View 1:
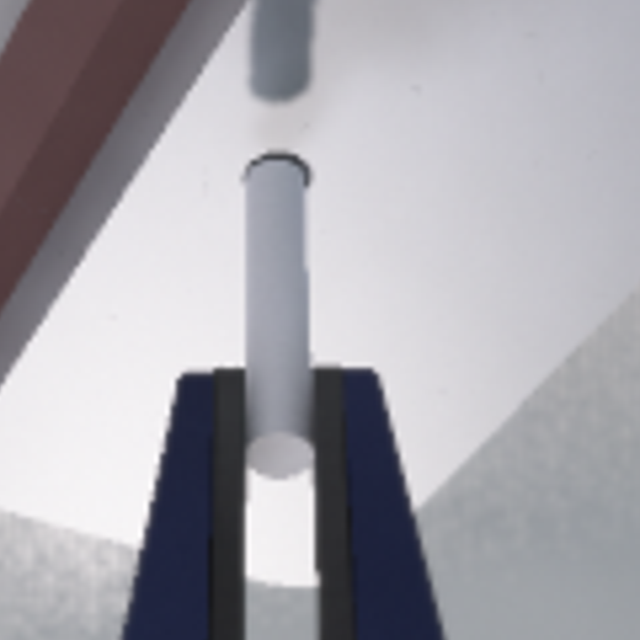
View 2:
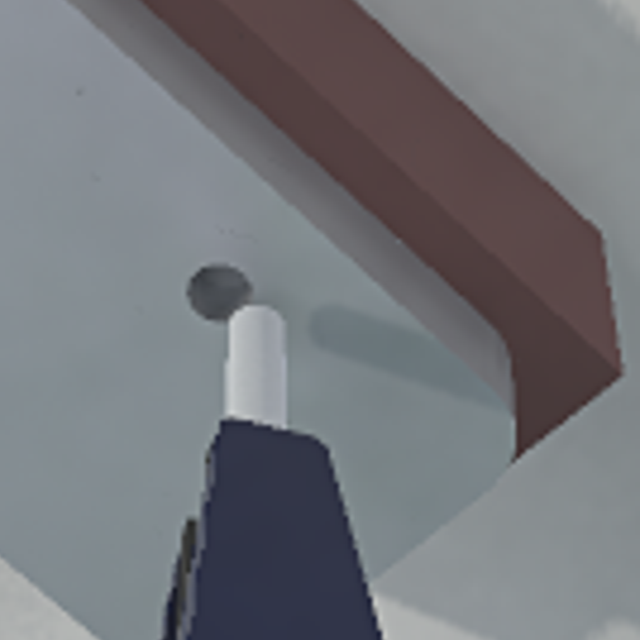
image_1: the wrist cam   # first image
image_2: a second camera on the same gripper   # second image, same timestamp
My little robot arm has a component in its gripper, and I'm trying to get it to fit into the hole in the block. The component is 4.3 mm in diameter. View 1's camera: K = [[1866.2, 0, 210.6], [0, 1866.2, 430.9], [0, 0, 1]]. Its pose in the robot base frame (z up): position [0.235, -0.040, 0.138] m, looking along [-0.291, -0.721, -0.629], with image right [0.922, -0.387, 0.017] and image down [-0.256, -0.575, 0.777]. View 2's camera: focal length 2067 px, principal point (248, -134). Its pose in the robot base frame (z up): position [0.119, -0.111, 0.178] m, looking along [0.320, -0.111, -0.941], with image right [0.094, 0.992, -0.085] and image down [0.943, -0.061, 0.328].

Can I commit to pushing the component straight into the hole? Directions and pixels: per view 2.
Not yet. Tilt the component's back end 5 deg to the left, pivoting on its tip. Move the component 3.3 mm to the left. Then guide it straight in.
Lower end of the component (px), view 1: (275, 182)
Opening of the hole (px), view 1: (277, 177)
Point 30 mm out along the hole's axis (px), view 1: (295, 492)
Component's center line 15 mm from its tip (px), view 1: (277, 322)
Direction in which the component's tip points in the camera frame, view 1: [0.01, -0.72, 0.69]
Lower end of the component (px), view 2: (256, 329)
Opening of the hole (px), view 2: (220, 293)
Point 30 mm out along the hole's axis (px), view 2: (175, 531)
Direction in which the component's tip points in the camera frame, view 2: [0.00, -0.32, 0.95]
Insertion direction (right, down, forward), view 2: [0.09, -0.33, 0.94]
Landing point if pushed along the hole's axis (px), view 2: (260, 301)
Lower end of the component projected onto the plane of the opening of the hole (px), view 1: (273, 145)
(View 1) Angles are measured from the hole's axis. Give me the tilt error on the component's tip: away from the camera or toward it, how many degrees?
Away from the camera, 5°
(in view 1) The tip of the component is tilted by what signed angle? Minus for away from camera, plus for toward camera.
-5°
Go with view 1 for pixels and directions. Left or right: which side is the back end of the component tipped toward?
Left
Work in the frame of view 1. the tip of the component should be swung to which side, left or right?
left
